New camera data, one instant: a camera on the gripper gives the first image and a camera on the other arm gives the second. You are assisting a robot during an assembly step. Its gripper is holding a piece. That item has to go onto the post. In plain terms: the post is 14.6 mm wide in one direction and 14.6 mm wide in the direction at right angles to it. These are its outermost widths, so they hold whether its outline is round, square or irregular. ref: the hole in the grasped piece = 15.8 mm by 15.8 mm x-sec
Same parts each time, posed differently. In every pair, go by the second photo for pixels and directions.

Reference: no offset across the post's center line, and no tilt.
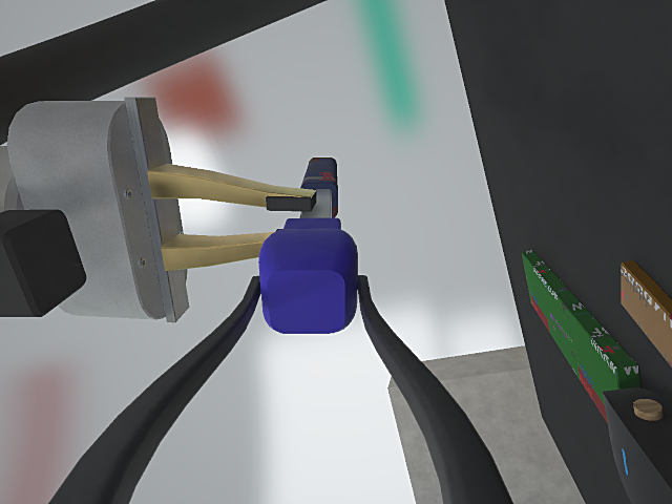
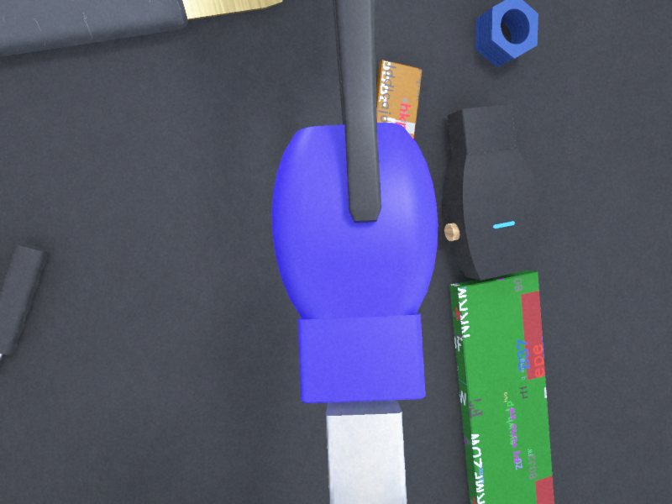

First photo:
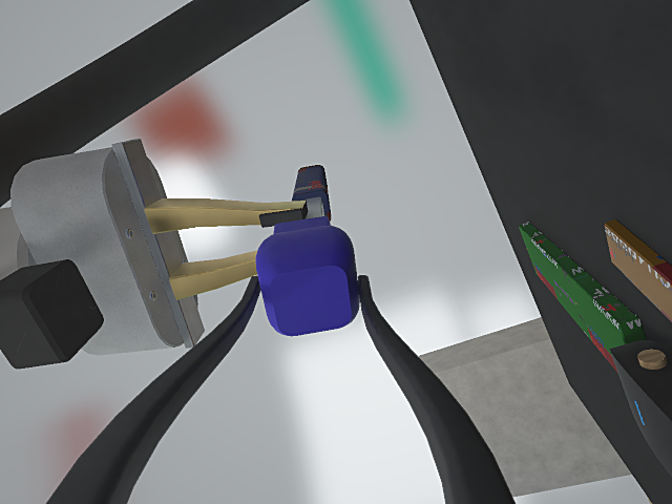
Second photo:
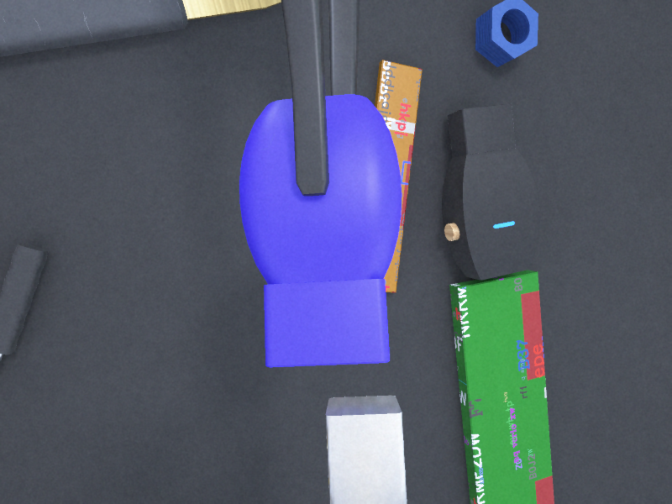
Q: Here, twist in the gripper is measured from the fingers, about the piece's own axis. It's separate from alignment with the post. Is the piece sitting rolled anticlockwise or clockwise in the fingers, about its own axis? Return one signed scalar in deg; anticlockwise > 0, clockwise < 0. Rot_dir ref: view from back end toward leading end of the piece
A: 7
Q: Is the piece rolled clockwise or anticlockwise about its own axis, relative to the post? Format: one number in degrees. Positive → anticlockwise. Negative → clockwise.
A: -2
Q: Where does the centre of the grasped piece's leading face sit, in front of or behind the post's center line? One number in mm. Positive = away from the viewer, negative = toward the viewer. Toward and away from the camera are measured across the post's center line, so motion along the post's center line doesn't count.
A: -0.9
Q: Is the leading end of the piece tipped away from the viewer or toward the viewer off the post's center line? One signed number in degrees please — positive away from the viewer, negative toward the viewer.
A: -4

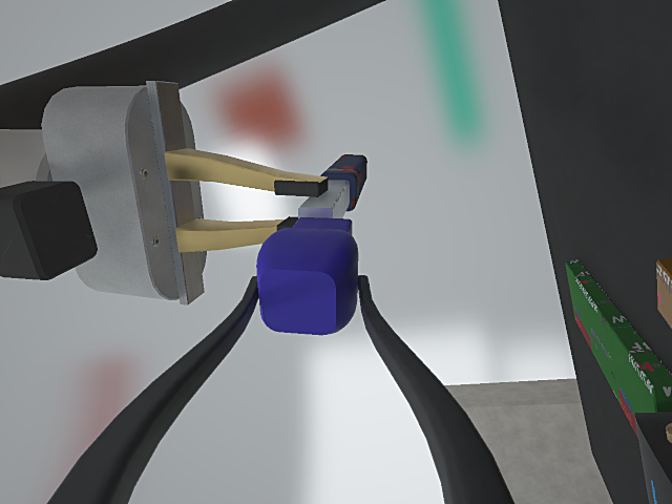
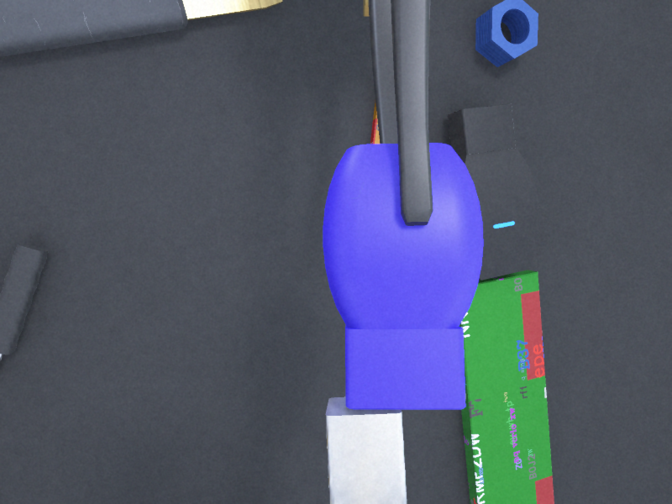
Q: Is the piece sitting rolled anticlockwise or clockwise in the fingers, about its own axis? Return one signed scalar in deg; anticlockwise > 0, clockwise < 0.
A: 0
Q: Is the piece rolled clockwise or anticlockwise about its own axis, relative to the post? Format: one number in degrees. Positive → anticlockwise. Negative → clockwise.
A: 0
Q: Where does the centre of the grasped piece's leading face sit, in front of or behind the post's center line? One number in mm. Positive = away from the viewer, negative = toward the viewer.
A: 4.7
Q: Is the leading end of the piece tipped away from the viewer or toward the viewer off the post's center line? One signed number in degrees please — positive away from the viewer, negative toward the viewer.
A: 0
